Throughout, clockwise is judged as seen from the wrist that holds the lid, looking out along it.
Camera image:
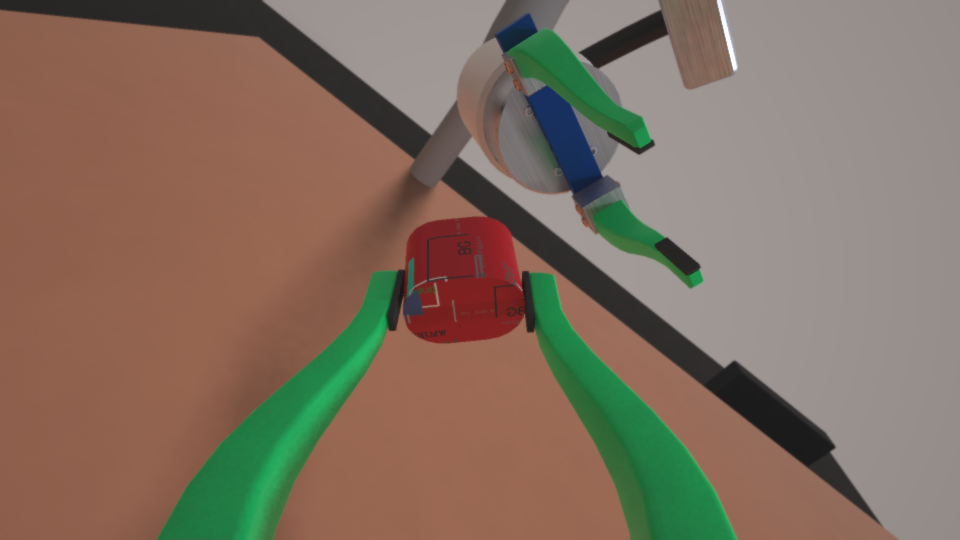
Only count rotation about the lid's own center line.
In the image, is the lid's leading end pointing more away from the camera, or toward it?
Away
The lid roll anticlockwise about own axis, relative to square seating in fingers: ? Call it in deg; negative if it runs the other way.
5
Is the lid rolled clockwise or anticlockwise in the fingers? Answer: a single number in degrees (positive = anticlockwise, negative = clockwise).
5
